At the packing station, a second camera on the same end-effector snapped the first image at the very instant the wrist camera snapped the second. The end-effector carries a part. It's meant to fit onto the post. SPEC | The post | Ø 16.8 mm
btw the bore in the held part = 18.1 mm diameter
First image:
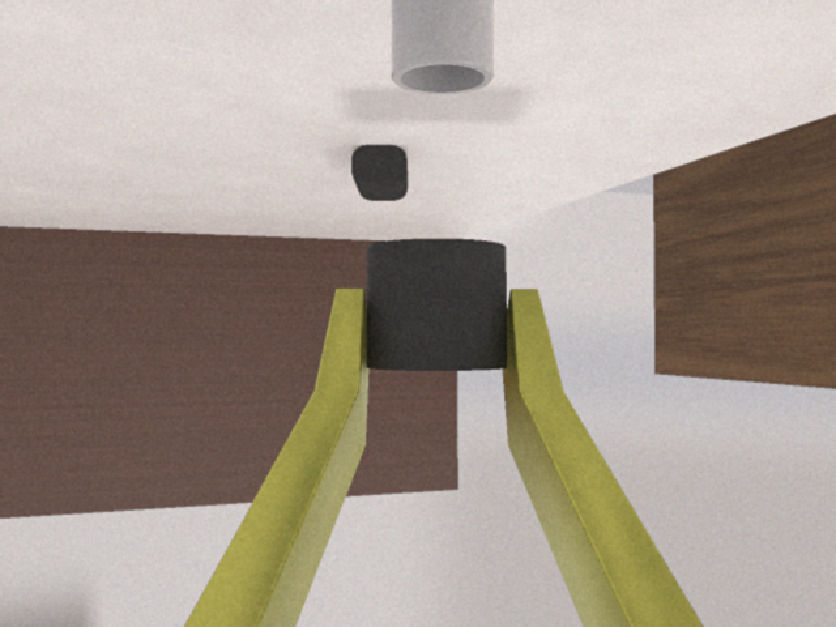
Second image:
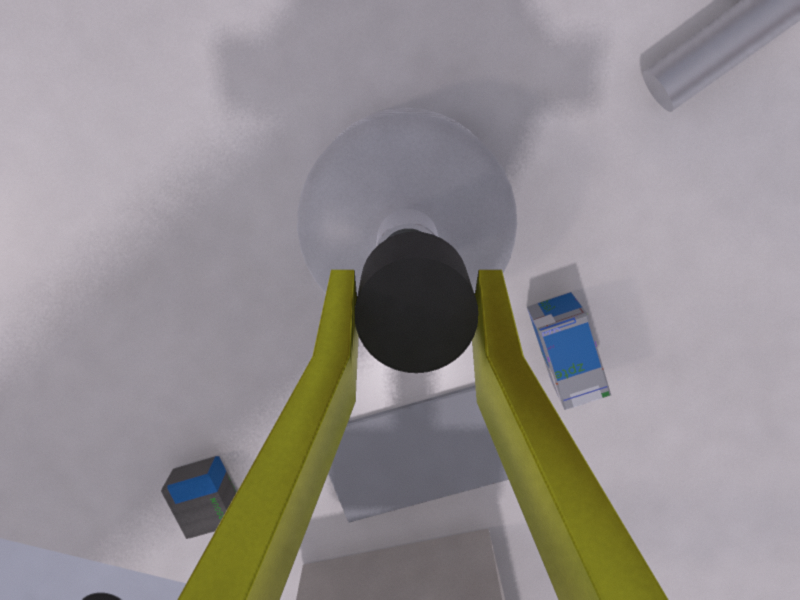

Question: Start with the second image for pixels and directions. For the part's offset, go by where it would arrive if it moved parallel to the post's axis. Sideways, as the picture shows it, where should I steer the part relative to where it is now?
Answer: Further left
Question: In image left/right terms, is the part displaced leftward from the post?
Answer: No
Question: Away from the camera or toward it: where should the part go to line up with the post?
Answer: Away from it
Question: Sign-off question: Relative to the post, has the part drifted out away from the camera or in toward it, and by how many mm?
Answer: In toward the camera, 1.3 mm
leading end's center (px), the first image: [436, 246]
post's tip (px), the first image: [442, 79]
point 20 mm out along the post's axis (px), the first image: [442, 201]
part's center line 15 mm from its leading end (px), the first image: [436, 338]
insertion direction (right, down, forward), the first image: [0.00, -1.00, 0.03]
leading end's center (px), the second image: [414, 283]
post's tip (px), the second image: [408, 254]
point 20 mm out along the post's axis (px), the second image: [409, 279]
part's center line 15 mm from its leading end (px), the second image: [415, 308]
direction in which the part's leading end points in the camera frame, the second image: [0.00, -0.32, 0.95]
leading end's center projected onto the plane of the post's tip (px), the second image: [412, 249]
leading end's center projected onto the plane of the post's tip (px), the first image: [436, 82]
